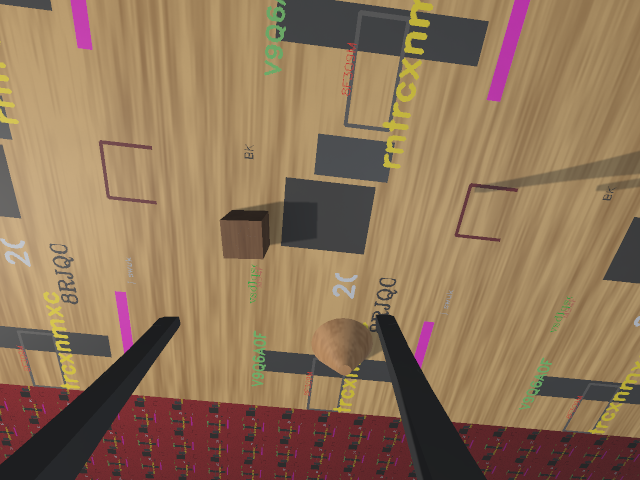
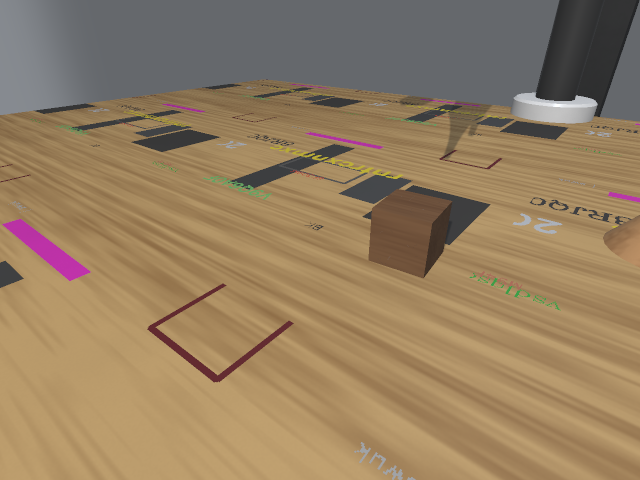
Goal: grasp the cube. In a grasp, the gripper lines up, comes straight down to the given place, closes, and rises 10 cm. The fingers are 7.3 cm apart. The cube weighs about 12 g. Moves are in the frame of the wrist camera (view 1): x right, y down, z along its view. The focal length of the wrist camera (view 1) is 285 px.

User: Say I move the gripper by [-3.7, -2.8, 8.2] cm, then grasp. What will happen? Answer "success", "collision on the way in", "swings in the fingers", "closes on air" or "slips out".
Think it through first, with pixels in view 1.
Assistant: Open fingertips: [184, 243] and [294, 242]
Their height above the table: 3.1 cm
Way in: clear.
Between the pads: nothing. They close 0.4 cm short of it.
Answer: closes on air
